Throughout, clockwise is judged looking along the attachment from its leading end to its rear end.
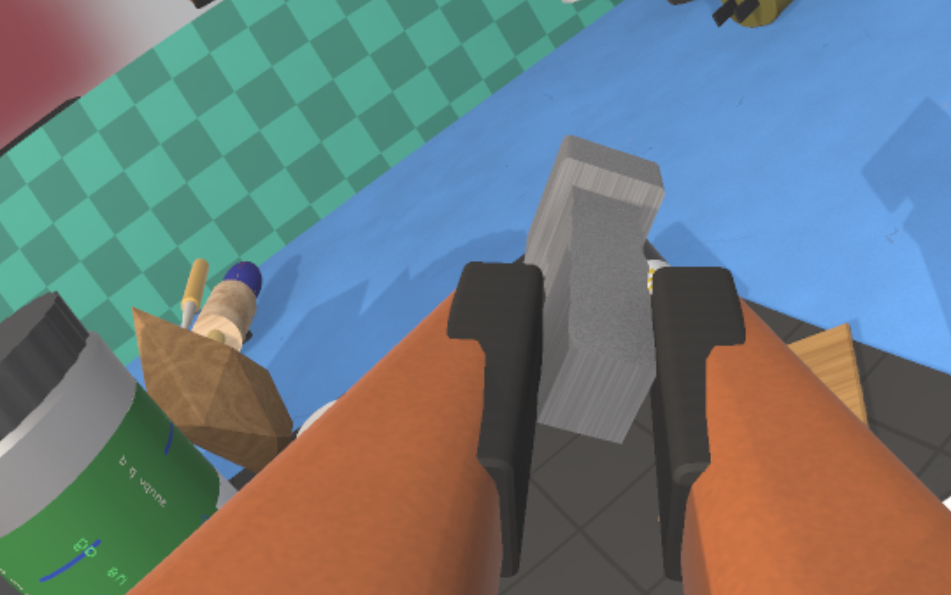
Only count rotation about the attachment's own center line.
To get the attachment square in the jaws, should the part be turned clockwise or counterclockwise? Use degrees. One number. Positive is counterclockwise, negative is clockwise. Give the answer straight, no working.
-18.6
